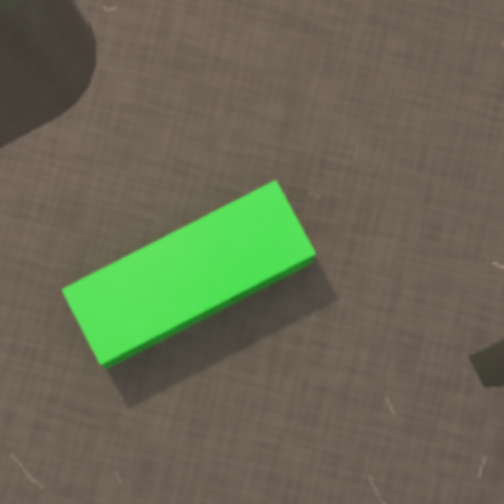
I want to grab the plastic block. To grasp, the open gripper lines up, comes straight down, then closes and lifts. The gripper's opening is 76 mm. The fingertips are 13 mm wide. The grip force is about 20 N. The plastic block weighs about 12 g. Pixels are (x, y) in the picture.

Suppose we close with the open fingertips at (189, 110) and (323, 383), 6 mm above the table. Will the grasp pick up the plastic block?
Yes.
